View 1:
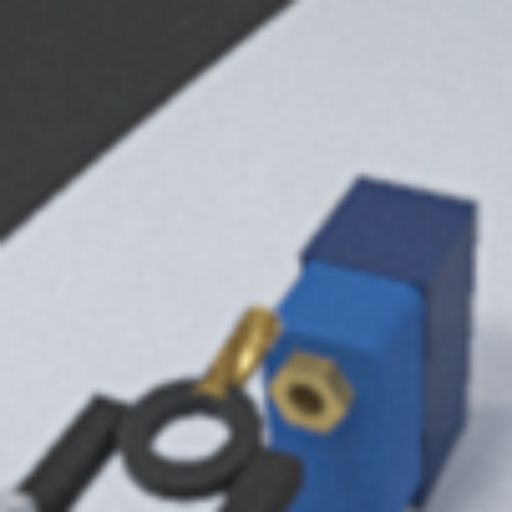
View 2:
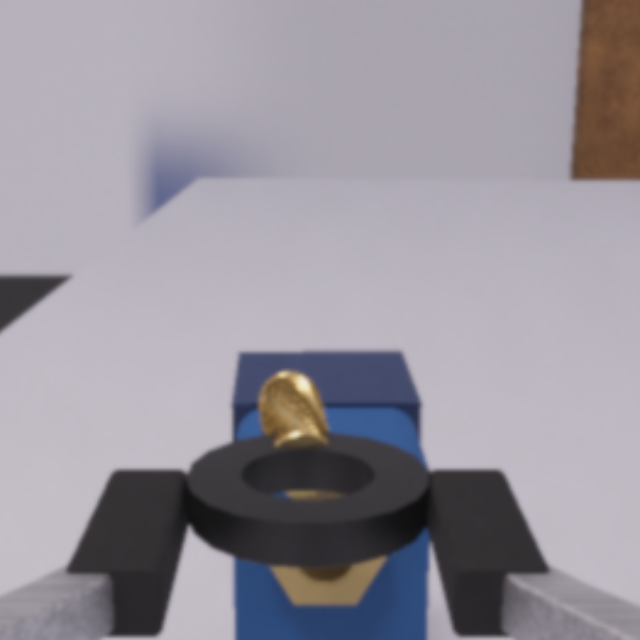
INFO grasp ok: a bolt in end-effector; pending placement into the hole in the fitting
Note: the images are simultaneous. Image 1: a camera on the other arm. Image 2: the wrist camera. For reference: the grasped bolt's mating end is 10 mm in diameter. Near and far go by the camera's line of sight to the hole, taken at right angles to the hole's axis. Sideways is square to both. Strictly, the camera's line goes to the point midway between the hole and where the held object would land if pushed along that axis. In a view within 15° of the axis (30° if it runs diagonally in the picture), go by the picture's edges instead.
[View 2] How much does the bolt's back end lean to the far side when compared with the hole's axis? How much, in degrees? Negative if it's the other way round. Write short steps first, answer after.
Tip at (289, 400)
50 mm back along its center line: (314, 529)
If it were straight, that would be at (291, 516)
The difference has a component of 14.5 px to the far side
At about 7.65 px/mm, that's 14.5 / 7.65 = 1.9 mm
Its back end leans asin(1.9 / 50) = 2° that way, so its tip points to the near side
So: 2

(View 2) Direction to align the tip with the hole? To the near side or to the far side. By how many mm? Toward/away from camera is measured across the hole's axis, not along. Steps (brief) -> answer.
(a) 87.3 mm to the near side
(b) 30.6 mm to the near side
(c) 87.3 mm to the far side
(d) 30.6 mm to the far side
View 2: tip at (289, 400), hole at (325, 555)
View 1: tip at (262, 319), hole at (305, 400)
Let g be the gap along the axis, d the offset away from view 2's camera, and s the offset to the right in view 2
s ≈ -4.6 mm
In view 2 it looks -25.1 mm out along the axis: 0.4 g + 0.91 d + 0.02 s = -25.1
In view 1 it looks -10.3 mm out along the axis: 0.77 g + 0.56 d - 0.31 s = -10.3
Solving: g = 7.0 mm, d = -30.6 mm
So: d

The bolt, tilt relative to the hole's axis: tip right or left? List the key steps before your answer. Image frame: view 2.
Tip at (289, 400)
50 mm back along its center line: (314, 529)
If it were straight, that would be at (291, 516)
The difference has a component of 22.8 px right
At about 8.24 px/mm, that's 22.8 / 8.24 = 2.8 mm
Its back end leans asin(2.8 / 50) = 3° that way, so its tip points left
So: Left

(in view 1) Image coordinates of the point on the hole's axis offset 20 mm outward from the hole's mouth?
(270, 454)

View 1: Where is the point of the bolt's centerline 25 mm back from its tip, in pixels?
(218, 392)

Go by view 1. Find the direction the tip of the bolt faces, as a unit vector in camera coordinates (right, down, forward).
[0.35, -0.72, 0.59]

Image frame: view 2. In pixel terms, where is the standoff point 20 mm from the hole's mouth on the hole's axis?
(329, 606)

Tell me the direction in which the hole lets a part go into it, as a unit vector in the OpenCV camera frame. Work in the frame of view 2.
[-0.02, -0.31, 0.95]

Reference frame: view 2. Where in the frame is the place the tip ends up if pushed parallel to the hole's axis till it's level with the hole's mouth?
(289, 388)

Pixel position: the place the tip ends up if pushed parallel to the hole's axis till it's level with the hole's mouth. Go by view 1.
(274, 302)

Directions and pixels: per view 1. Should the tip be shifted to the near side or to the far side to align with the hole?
Far side

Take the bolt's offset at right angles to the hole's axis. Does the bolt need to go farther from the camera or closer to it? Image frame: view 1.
Farther from the camera, by 23.4 mm.
